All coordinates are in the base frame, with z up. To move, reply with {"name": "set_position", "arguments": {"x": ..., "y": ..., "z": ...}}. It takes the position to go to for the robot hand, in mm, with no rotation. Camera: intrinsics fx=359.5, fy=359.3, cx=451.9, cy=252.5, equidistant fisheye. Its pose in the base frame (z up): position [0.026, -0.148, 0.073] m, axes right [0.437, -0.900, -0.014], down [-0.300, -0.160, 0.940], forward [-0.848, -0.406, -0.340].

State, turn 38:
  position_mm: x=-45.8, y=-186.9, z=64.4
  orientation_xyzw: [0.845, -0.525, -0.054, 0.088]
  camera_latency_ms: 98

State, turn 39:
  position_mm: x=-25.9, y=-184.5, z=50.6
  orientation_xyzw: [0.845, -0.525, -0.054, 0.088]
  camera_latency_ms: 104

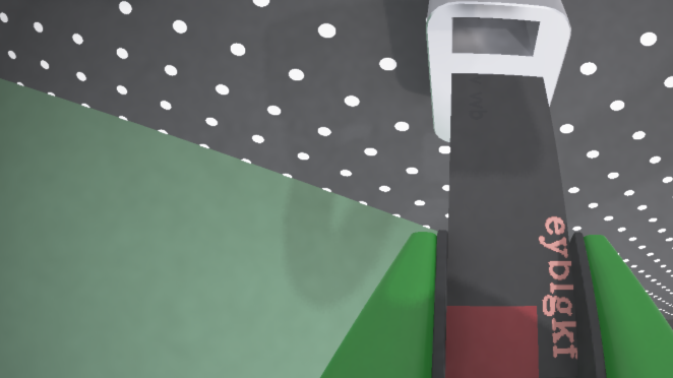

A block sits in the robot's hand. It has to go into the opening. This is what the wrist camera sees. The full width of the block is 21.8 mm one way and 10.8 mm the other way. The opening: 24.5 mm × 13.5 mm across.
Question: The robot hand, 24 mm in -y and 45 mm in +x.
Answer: {"name": "set_position", "arguments": {"x": 19.1, "y": -208.5, "z": 50.6}}
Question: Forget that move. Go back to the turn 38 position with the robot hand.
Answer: {"name": "set_position", "arguments": {"x": -45.8, "y": -186.9, "z": 64.4}}
